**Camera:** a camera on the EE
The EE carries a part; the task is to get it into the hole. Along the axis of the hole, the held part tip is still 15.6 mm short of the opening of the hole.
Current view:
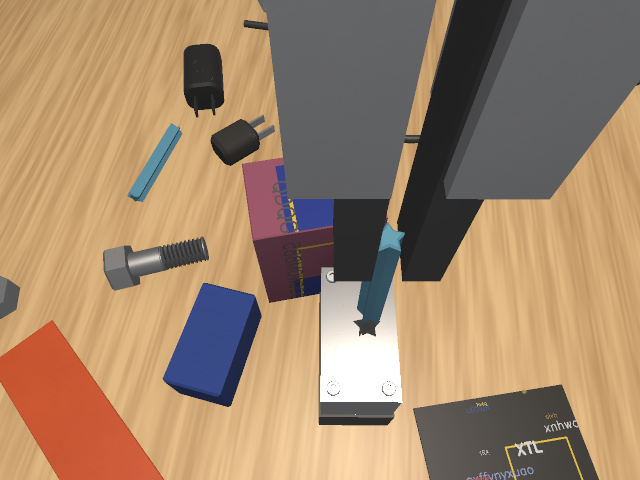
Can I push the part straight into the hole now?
Yes. It's lined up and straight, so guide it straight in.
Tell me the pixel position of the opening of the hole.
(367, 325)
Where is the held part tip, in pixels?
(369, 313)
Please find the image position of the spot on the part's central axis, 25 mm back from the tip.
(375, 290)
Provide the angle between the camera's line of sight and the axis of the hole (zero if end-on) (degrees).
20
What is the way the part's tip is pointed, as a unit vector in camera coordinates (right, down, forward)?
[0.00, 0.48, 0.88]
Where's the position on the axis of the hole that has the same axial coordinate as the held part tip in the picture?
(370, 313)
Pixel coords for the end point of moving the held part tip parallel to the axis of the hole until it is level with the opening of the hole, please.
(366, 325)
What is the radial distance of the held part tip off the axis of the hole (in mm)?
0.1
